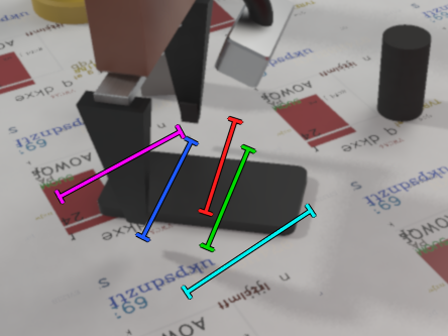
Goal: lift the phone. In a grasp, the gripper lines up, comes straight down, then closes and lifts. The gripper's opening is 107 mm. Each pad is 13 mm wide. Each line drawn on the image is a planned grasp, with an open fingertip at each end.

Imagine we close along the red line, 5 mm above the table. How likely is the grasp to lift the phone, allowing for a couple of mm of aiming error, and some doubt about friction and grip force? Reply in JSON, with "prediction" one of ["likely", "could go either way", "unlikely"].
{"prediction": "unlikely"}
